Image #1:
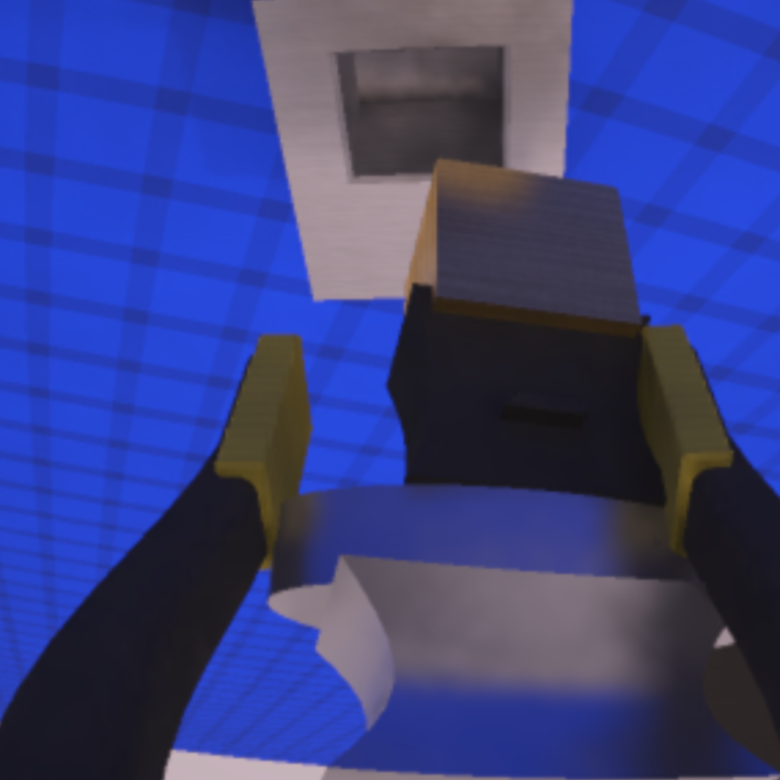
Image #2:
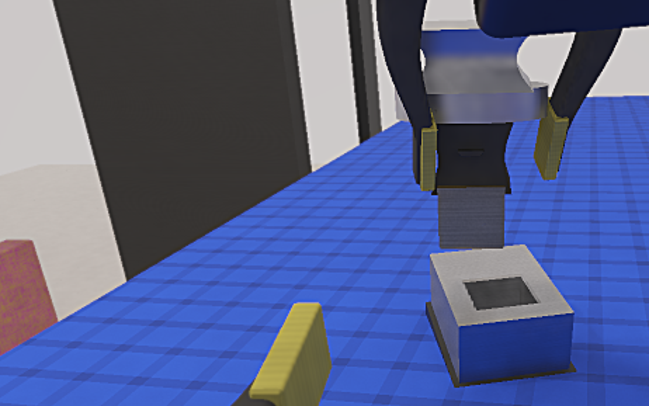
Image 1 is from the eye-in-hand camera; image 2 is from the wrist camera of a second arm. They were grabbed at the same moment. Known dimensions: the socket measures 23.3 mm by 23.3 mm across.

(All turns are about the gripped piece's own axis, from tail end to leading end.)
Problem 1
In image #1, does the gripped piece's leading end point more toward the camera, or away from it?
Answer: Away
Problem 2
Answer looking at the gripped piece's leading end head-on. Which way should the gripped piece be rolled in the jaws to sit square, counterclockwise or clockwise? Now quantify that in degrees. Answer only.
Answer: Clockwise, 13 deg
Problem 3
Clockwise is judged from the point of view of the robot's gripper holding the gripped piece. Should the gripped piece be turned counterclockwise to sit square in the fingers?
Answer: Yes
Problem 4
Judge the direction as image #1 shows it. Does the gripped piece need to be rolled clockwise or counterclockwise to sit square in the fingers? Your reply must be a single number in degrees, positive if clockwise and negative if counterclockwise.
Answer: -13
